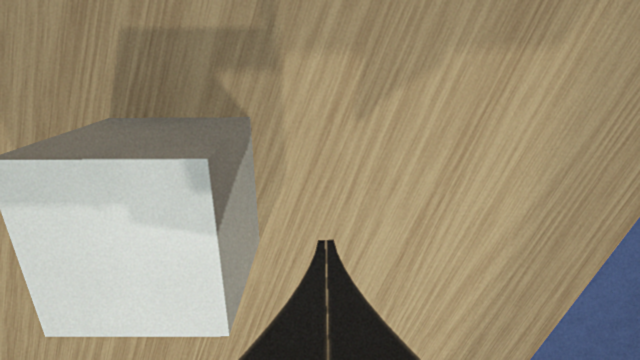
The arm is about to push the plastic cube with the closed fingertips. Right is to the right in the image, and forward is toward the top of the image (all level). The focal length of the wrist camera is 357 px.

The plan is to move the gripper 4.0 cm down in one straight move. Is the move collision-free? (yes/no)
yes

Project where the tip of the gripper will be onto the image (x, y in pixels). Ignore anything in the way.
(325, 192)

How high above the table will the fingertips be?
1.0 cm

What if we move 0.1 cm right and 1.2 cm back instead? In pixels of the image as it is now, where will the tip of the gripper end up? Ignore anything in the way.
(329, 284)

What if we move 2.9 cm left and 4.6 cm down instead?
(252, 186)

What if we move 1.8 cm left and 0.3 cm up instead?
(258, 252)
